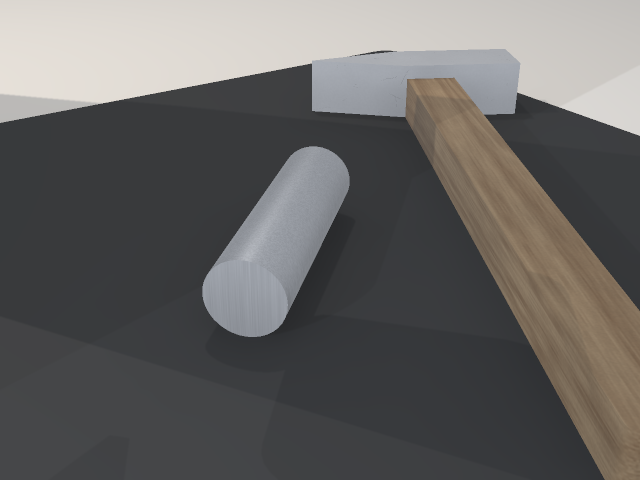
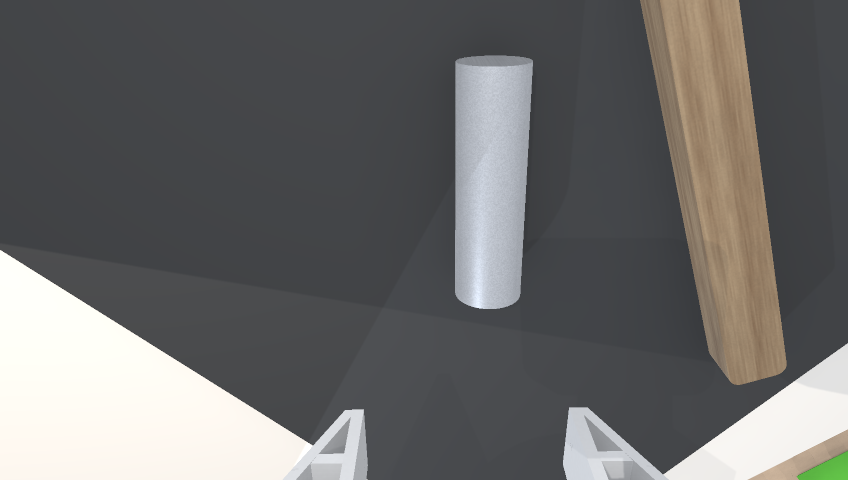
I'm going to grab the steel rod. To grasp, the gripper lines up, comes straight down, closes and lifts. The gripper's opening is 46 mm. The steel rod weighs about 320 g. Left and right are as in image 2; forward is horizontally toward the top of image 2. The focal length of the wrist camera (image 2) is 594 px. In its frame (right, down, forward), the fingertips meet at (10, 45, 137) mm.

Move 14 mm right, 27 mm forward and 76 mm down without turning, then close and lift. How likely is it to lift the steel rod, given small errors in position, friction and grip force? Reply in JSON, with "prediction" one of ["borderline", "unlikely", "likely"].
{"prediction": "unlikely"}

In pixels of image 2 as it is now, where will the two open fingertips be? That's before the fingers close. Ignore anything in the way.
(424, 206) and (565, 204)

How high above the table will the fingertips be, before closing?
31 mm

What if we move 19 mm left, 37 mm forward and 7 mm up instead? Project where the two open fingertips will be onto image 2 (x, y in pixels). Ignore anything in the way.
(258, 318) and (496, 315)

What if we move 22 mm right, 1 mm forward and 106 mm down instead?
(445, 241) and (563, 239)

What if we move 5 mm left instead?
(346, 438) and (546, 436)

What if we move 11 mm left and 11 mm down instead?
(325, 404) and (510, 403)

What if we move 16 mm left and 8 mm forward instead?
(292, 410) and (497, 408)
